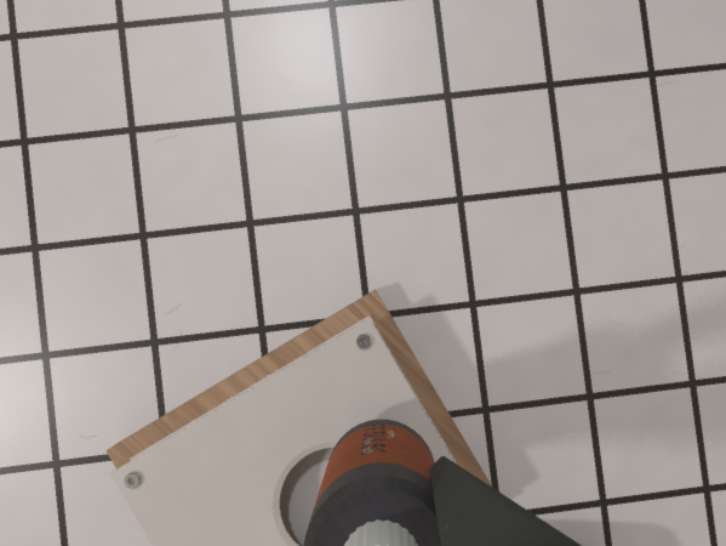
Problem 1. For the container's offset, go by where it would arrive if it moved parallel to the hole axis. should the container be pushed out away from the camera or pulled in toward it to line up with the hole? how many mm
pushed out away from the camera, 14.6 mm
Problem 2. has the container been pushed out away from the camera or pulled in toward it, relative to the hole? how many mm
pulled in toward the camera, 14.6 mm
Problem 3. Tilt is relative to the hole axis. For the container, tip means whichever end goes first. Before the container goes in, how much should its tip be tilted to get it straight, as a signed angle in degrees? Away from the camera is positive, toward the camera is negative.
-2°
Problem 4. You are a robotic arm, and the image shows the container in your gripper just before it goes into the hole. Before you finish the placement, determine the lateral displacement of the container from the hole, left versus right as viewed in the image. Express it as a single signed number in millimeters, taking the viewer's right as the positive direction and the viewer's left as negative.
+14.6 mm
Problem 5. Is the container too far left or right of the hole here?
right
